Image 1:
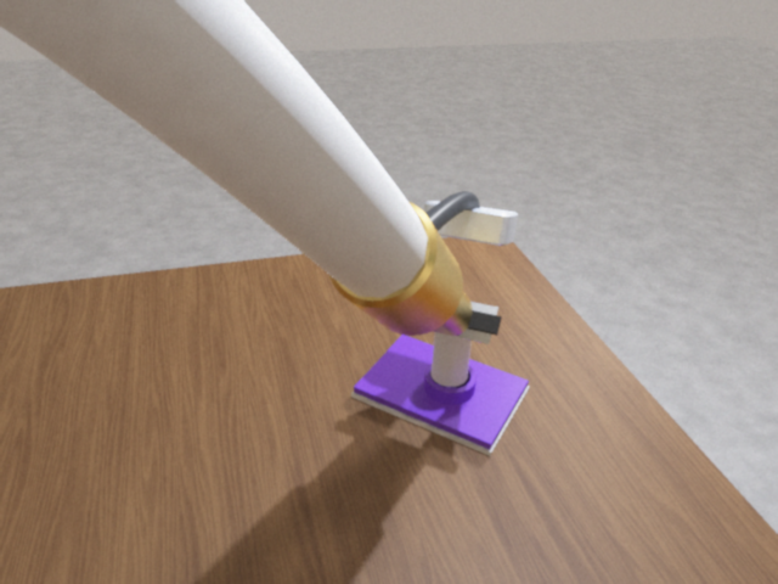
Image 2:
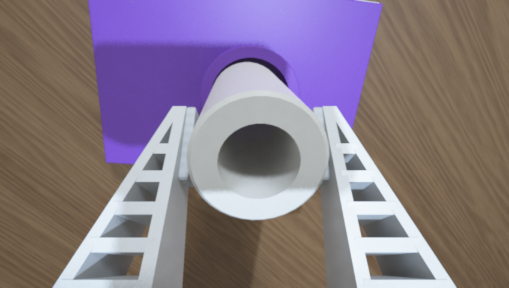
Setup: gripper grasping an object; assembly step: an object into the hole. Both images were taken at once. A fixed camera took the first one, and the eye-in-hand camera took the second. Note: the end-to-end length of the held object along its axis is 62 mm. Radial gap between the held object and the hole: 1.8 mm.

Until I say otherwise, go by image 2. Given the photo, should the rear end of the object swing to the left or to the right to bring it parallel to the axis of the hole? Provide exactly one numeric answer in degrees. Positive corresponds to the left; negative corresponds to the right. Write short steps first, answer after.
Tip at [247, 98]
50 mm back along its center line: [255, 142]
If it were straight, that would be at [255, 141]
The difference has a component of 0.1 px to the left
At about 4.02 px/mm, that's 0.1 / 4.02 = 0.0 mm
Its rear end leans asin(0.0 / 50) = 0° that way
=> 0
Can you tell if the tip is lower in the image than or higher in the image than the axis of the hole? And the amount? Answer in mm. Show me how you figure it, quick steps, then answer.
Tip at [247, 98], hole at [250, 99]
Gap along the axis ≈ 0.2 mm
Pushed straight in, it lands at [247, 98]
Its miss has a component of 0.2 px toward the top of the picture
Scale that way ≈ 2.35 px/mm
Offset = 0.2 / 2.35 = 0.1 mm
=> 0.1 mm higher
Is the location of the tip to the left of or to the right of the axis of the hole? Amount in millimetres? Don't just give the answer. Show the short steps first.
Tip at [247, 98], hole at [250, 99]
Gap along the axis ≈ 0.2 mm
Pushed straight in, it lands at [247, 98]
Its miss has a component of 3.3 px to the left
Scale that way ≈ 2.36 px/mm
Offset = 3.3 / 2.36 = 1.4 mm
=> 1.4 mm left
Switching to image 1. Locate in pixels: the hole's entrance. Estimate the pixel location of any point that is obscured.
[450, 375]
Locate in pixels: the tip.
[449, 374]
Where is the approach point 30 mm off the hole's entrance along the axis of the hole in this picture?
[453, 346]
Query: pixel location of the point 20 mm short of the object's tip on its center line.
[451, 355]
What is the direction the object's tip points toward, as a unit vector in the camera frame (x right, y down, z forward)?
[-0.03, 0.83, 0.55]
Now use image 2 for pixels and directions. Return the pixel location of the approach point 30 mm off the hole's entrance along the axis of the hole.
[255, 118]
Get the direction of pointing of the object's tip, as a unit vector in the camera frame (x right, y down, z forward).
[-0.07, -0.37, 0.93]
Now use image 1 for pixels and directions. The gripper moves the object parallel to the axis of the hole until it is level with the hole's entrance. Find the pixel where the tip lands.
[449, 374]
